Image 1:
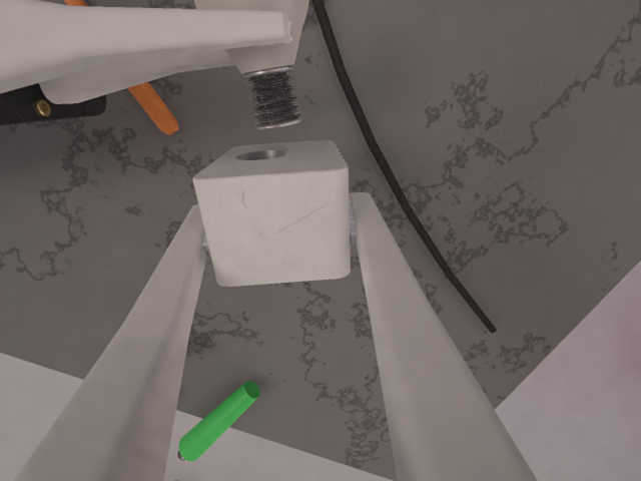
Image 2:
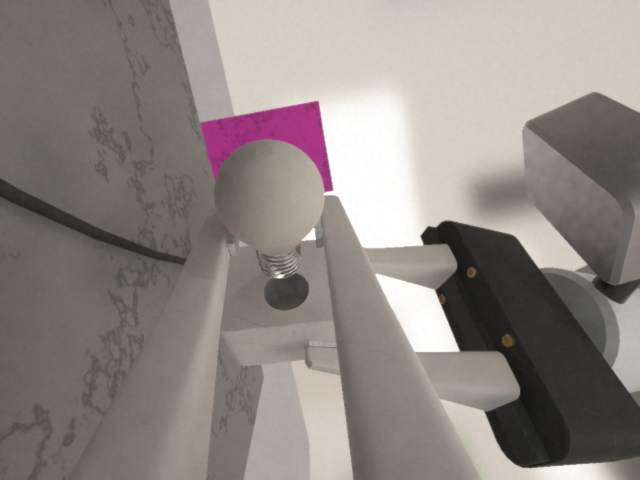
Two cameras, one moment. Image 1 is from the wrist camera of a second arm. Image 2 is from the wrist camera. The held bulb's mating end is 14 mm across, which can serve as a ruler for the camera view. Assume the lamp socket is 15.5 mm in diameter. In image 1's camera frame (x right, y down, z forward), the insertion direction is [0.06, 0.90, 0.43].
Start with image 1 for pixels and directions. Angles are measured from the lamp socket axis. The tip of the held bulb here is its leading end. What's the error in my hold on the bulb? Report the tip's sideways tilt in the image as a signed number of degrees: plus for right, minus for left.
6°
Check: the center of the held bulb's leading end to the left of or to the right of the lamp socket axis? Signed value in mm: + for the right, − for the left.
+6.0
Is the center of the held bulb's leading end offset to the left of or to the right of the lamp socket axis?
Right
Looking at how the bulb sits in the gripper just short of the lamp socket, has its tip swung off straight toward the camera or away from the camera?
Its tip has swung 3° away from the camera.
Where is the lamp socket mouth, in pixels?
(262, 155)
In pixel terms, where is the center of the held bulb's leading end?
(279, 124)
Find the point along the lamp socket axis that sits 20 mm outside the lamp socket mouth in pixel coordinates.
(251, 78)
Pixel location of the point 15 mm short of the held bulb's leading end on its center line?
(267, 65)
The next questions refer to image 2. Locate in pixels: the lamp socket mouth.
(286, 290)
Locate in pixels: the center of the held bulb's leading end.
(280, 262)
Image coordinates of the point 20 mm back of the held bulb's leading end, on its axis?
(274, 223)
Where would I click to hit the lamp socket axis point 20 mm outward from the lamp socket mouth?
(278, 251)
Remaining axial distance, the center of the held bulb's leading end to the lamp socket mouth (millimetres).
8.0 mm
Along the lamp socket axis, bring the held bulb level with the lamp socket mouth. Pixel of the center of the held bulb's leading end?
(283, 276)
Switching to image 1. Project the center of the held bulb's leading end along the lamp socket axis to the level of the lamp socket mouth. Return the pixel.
(282, 153)
